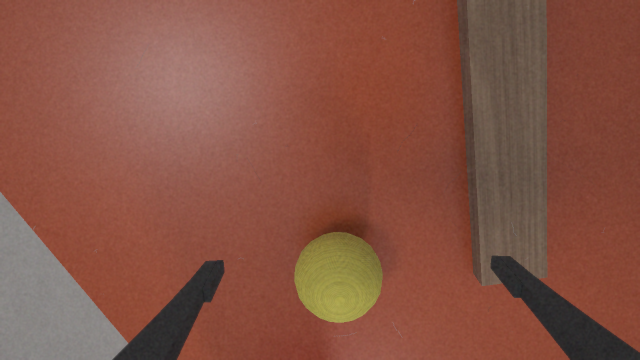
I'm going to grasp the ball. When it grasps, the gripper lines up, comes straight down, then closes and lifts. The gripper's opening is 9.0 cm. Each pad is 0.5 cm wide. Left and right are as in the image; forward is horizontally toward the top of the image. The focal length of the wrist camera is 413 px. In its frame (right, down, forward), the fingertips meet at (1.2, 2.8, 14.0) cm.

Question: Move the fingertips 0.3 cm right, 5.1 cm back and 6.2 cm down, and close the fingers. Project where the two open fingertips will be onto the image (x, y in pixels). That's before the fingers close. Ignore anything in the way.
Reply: (263, 296) and (437, 294)

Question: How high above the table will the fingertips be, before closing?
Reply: 4.4 cm

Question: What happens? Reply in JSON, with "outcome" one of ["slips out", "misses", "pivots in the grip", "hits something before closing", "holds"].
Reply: {"outcome": "slips out"}
